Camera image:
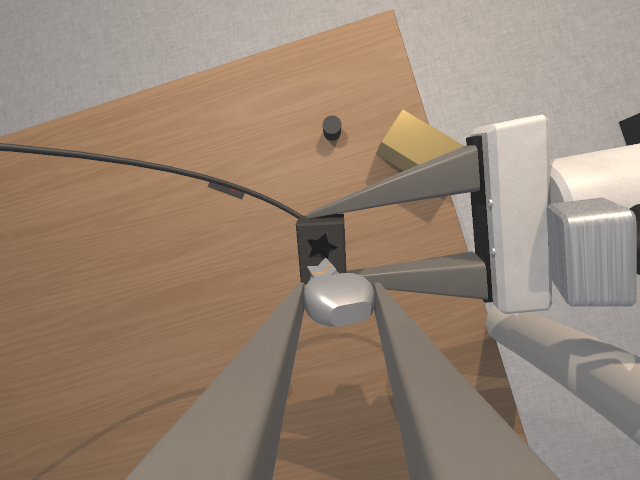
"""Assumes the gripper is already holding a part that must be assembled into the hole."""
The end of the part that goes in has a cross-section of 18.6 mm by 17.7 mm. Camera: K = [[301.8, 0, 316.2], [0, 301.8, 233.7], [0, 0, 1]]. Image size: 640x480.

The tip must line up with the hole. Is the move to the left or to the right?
left
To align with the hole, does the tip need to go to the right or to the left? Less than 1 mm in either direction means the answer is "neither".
left
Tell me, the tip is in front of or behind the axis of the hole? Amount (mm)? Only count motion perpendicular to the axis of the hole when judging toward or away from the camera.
in front, 2.5 mm
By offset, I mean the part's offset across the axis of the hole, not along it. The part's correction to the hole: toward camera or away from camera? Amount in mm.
Away from camera, 2.5 mm.
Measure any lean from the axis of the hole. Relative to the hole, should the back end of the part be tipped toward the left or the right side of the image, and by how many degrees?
Toward the left side, 20.2 degrees
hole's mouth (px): [321, 248]
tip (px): [320, 273]
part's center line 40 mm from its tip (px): [347, 309]
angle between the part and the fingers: 20.2°
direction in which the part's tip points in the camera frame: [-0.28, -0.27, 0.92]
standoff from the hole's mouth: 51.1 mm
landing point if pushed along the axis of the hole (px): [324, 245]
